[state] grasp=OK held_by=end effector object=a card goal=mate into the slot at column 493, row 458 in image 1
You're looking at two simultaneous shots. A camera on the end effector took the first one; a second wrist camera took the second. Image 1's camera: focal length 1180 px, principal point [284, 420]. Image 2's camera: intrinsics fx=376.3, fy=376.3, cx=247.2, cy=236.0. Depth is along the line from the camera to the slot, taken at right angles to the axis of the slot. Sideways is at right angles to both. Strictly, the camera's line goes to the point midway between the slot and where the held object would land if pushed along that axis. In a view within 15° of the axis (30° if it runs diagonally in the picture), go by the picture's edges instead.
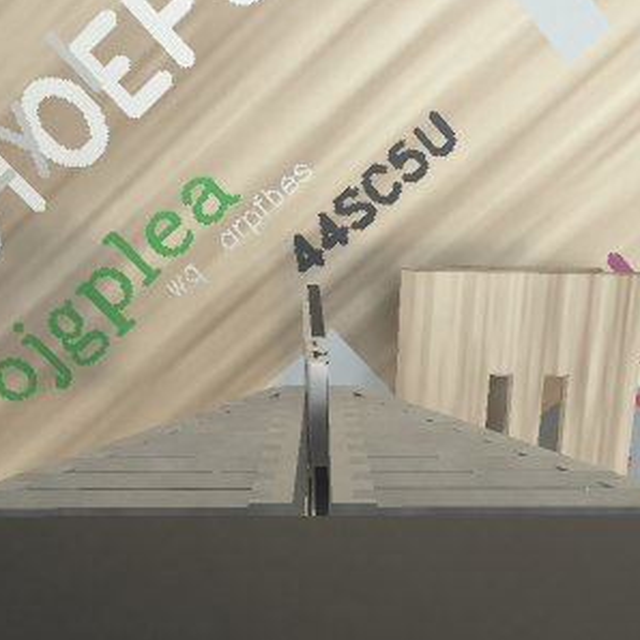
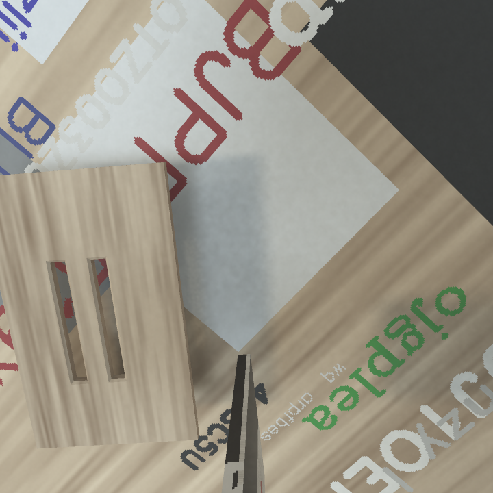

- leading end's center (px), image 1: [311, 373]
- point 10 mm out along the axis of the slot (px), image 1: [504, 485]
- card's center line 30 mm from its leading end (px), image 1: [318, 463]
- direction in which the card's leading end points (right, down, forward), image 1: [0.00, -0.36, 0.93]
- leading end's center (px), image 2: [251, 417]
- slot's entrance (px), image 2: [107, 322]
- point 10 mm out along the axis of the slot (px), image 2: [84, 348]
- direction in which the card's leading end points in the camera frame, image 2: [0.04, -0.21, 0.98]
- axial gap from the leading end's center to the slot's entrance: 9.2 mm
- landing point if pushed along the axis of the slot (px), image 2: [252, 385]
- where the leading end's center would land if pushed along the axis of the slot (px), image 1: [311, 352]
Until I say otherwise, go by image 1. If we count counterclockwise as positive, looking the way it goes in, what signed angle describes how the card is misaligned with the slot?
2°
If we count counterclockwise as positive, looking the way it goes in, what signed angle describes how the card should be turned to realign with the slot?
-2°
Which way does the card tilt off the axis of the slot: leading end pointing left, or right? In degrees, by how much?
left, 1°
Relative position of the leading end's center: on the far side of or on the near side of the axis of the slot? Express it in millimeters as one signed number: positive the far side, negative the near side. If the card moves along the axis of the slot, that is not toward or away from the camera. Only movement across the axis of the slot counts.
-21.7
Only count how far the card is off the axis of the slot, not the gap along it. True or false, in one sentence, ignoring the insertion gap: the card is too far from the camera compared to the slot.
False, it is not too far from the camera.
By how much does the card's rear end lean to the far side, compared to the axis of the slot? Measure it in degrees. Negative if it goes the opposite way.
1
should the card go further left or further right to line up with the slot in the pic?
further right
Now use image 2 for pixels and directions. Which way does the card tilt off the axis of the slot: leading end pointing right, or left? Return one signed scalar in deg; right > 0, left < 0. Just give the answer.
1
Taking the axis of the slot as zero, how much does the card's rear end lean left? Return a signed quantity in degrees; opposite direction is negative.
1
